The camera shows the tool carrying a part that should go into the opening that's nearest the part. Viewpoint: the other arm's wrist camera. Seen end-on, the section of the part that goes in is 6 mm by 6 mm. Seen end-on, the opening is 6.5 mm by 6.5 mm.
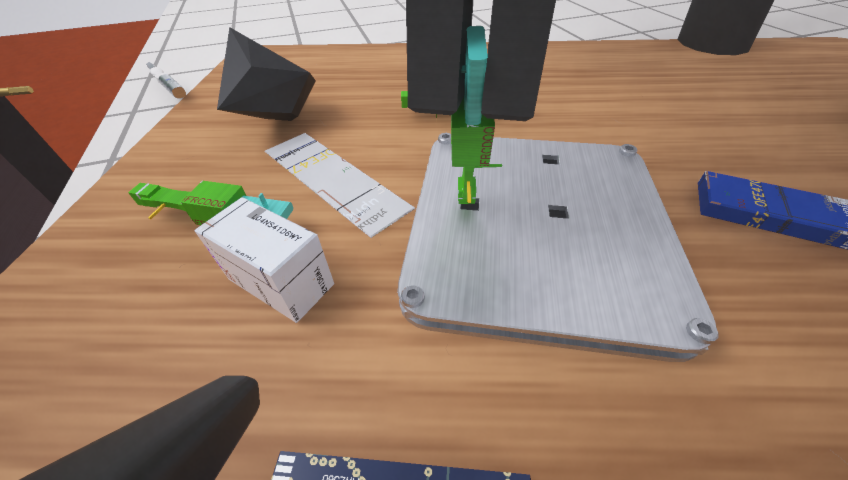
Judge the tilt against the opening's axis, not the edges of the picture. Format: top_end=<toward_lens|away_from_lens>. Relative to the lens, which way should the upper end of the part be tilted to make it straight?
top_end=away_from_lens

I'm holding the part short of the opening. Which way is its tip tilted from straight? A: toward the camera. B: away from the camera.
B

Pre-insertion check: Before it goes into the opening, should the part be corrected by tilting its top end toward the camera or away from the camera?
Its top end should be tilted 17° away from the camera.

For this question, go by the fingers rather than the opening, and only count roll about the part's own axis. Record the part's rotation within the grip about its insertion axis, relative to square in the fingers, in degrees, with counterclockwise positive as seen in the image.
+11°

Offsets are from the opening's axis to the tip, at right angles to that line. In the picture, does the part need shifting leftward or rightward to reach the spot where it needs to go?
It needs shifting rightward.

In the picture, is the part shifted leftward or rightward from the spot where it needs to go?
It's shifted leftward.
